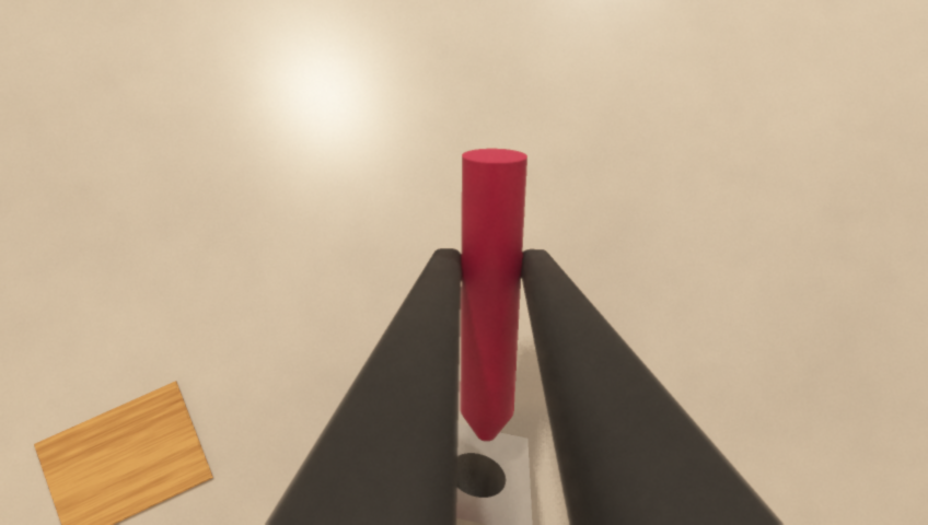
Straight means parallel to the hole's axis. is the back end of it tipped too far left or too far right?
left
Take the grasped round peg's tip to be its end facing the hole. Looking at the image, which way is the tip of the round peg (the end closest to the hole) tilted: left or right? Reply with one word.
right
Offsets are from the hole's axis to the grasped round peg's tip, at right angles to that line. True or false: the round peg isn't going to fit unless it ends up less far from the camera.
True
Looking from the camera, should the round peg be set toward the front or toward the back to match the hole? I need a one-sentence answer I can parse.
It should be set toward the front.
